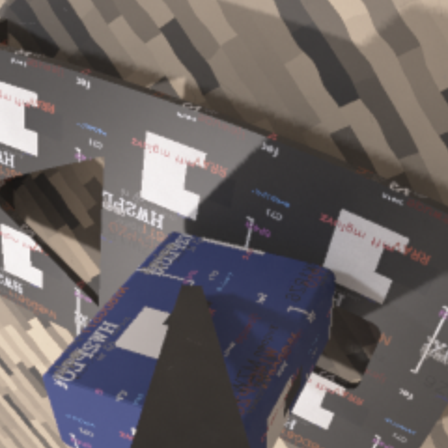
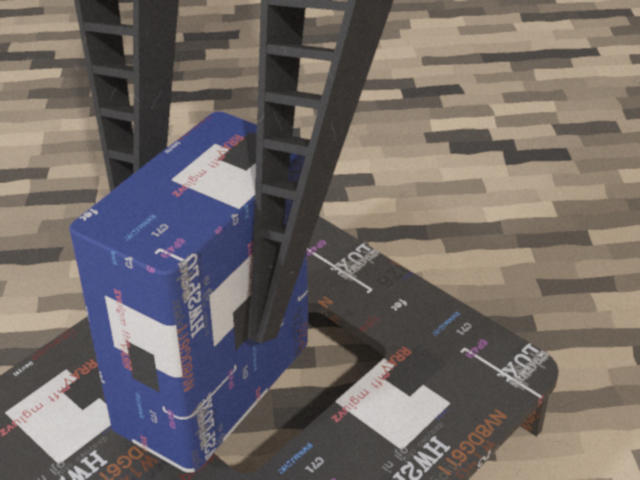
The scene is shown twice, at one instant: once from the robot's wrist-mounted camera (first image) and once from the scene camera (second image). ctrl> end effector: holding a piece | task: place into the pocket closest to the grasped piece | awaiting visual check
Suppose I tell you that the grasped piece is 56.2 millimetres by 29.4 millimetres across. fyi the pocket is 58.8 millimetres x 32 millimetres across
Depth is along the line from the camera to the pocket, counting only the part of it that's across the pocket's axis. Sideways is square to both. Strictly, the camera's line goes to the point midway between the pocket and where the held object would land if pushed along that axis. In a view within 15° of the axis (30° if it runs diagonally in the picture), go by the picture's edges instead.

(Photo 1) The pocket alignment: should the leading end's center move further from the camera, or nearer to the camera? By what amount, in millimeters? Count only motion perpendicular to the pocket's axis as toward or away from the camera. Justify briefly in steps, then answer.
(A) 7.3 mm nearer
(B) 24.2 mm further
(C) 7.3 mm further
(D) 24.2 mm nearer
Photo 1: leading end at (249, 285), pocket at (288, 324)
Photo 2: leading end at (213, 382), pocket at (282, 381)
Let g be the gap along the axis, d the offset away from photo 1's camera, and s the offset to the right in photo 1
s ≈ -17.7 mm
In photo 1 it looks -3.3 mm out along the axis: 0.7 g + 0.72 d + 0.04 s = -3.3
In photo 2 it looks 1.4 mm out along the axis: 0.63 g - 0.69 d + 0.34 s = 1.4
Solving: g = 3.8 mm, d = -7.3 mm
Final answer: C
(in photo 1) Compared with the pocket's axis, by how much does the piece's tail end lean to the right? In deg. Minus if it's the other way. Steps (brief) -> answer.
Leading end at (249, 285)
20 mm back along its center line: (223, 323)
If it were straight, that would be at (220, 321)
The difference has a component of 2.8 px to the right
At about 3.34 px/mm, that's 2.8 / 3.34 = 0.8 mm
Its tail end leans asin(0.8 / 20) = 2° that way, so its leading end points to the left
Final answer: 2
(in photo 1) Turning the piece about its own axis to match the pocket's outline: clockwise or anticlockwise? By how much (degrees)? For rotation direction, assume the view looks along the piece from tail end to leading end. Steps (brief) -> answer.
Across its leading end, its midline runs from (172, 266) to (331, 307)
Matched to the pocket, that would run from (173, 253) to (328, 319)
So it's rolled about 11° anticlockwise
Final answer: clockwise, 11°
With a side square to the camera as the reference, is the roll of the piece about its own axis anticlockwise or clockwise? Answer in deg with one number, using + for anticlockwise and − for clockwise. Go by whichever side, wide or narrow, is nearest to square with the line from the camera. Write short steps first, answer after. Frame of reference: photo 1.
Across its leading end, its midline runs from (172, 266) to (331, 307)
Square to the camera, that would run from (178, 237) to (319, 334)
So it's rolled about 27° anticlockwise
Final answer: 27
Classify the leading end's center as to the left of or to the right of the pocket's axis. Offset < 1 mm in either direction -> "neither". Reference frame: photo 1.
left
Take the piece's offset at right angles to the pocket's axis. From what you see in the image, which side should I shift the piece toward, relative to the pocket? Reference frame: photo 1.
The right
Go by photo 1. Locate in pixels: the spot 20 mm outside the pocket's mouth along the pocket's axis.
(263, 361)
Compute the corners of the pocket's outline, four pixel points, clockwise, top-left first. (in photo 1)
(217, 251), (384, 328), (355, 393), (204, 320)
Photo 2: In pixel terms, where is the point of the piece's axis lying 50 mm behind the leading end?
(200, 249)
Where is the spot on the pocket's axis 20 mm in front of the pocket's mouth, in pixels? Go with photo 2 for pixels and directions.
(278, 334)
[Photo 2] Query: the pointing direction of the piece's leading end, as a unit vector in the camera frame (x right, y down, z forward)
[-0.01, 0.75, 0.66]
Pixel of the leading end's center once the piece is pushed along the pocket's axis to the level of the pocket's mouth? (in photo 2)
(214, 391)
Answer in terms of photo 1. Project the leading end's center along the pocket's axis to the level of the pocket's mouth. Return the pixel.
(254, 279)
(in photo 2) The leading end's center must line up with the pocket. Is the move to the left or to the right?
right
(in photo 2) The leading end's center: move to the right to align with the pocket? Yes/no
yes
